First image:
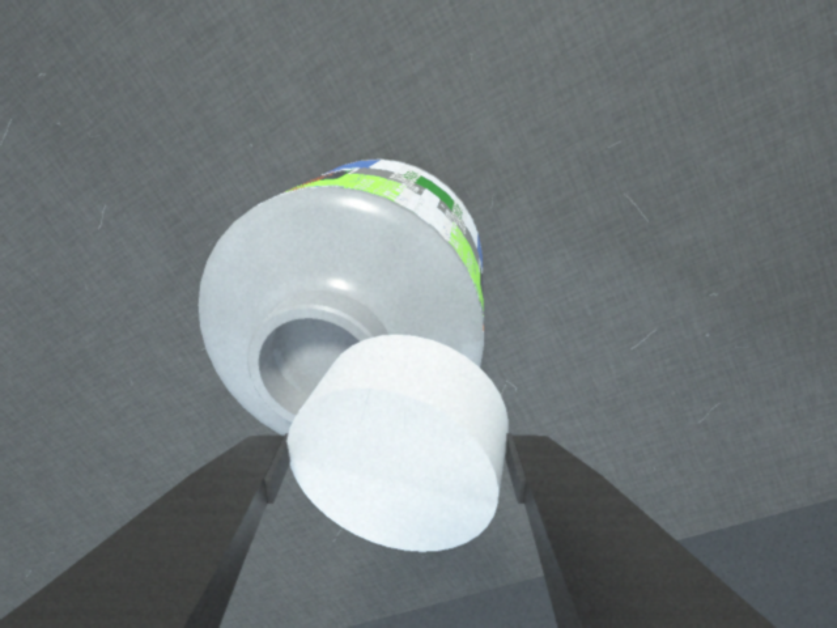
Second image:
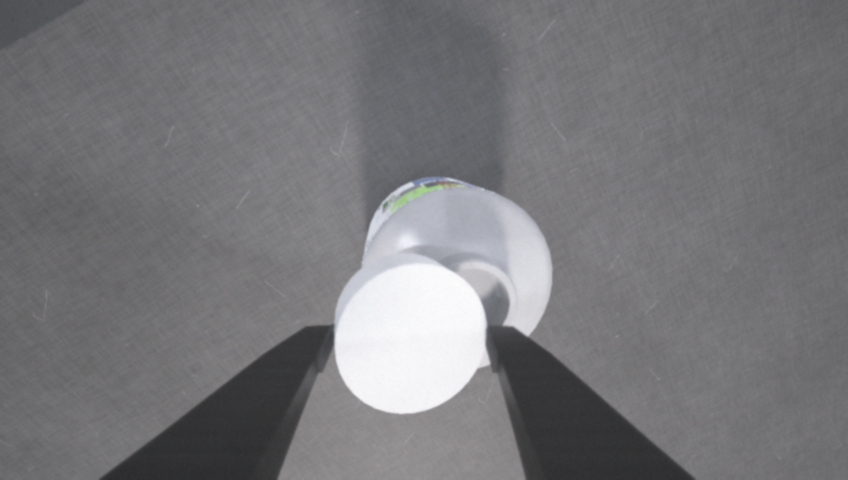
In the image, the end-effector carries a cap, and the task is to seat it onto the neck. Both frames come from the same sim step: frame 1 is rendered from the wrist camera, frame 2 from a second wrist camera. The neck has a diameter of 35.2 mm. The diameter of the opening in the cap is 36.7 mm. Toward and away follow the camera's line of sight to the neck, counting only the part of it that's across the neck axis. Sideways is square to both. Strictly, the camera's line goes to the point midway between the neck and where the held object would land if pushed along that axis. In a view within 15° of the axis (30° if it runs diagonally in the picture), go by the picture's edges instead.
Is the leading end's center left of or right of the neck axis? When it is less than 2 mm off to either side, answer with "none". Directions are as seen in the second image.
left
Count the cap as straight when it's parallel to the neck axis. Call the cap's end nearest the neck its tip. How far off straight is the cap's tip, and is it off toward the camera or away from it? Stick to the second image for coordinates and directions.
3.2°, away from the camera
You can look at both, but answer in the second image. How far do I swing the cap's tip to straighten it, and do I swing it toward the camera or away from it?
3.2°, toward the camera
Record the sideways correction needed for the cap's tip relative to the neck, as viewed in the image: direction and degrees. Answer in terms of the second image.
Right, 9.9°
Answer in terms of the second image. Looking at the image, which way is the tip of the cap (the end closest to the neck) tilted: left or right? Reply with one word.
left
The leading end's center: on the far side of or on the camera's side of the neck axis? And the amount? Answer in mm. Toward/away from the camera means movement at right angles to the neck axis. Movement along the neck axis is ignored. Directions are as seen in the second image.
11 mm to the camera's side
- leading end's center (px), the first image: (412, 415)
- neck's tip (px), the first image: (316, 372)
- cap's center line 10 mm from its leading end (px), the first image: (399, 447)
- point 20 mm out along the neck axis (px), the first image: (286, 421)
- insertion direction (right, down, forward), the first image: [0.11, -0.39, 0.91]
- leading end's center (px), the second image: (402, 317)
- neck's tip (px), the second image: (470, 307)
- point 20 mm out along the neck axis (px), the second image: (487, 335)
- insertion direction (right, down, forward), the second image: [-0.11, -0.24, 0.96]
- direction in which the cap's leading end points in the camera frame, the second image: [-0.25, -0.13, 0.96]
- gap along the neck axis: 11 mm
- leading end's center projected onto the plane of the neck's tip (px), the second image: (400, 303)
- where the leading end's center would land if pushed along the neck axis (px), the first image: (418, 388)
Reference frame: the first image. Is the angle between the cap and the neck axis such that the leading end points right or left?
right
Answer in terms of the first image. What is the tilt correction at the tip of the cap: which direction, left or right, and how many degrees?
Left, 5.6°
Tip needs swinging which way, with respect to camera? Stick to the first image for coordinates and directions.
Away from the camera.
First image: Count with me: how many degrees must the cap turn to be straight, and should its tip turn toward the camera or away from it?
8.7 degrees, away from the camera.
